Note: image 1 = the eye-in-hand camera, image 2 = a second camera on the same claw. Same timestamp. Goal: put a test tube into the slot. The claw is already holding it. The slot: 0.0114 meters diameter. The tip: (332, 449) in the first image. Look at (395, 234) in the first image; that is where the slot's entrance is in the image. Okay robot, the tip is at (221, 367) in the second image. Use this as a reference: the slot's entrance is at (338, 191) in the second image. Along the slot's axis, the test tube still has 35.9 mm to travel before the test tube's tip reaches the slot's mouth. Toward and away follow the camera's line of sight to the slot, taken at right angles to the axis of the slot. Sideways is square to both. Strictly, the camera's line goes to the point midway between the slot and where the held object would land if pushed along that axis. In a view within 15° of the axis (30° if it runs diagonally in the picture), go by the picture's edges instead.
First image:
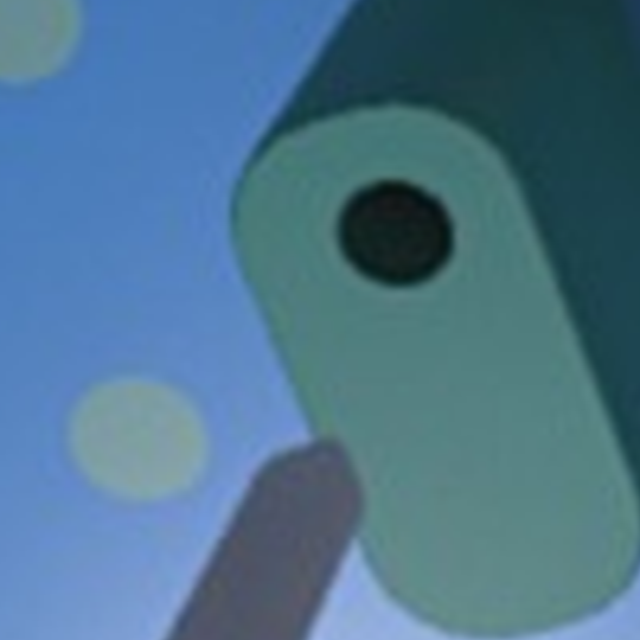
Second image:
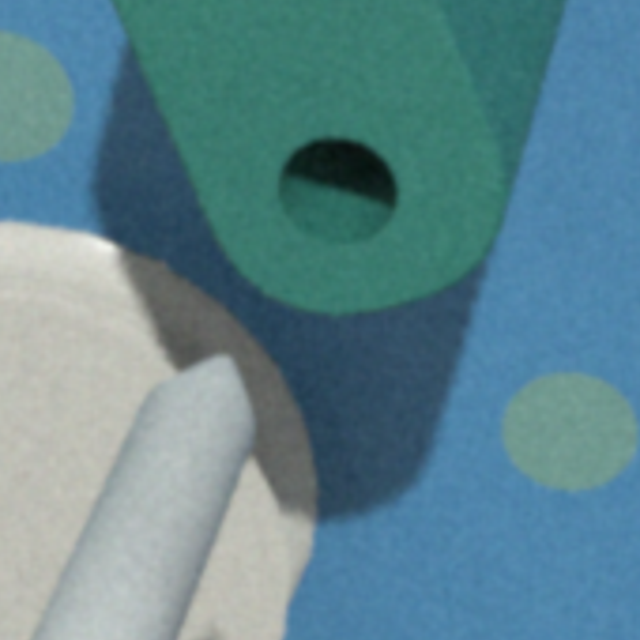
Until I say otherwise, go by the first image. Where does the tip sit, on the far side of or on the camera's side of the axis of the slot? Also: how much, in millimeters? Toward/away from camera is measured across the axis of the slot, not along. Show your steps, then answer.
The first image: tip at (332, 449), slot at (395, 234)
The second image: tip at (221, 367), slot at (338, 191)
Let g be the gap along the axis, d the offset away from the first image's camera, and s the offset to the right in the first image
s ≈ 3.0 mm
In the first image it looks 17.6 mm out along the axis: 0.47 g + 0.88 d - 0.01 s = 17.6
In the second image it looks 16.4 mm out along the axis: 0.48 g - 0.88 d - 0.03 s = 16.4
Solving: g = 35.9 mm, d = 0.9 mm
Final answer: Far side, 0.9 mm
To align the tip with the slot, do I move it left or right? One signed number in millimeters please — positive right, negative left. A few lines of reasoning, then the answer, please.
Tip at (332, 449), slot at (395, 234)
Gap along the axis ≈ 35.9 mm
Pushed straight in, it lands at (421, 254)
Its miss has a component of 31.7 px right
Scale that way ≈ 10.64 px/mm
Offset = 31.7 / 10.64 = 3.0 mm
Final answer: -3.0
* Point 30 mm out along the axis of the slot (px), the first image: (319, 390)
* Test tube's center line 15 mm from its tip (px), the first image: (284, 546)
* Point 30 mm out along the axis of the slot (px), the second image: (268, 353)
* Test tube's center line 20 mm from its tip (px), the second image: (158, 515)
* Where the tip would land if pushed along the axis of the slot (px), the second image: (312, 171)
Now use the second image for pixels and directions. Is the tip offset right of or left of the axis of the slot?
Left
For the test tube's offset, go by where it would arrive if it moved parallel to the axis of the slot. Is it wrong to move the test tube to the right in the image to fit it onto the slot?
No
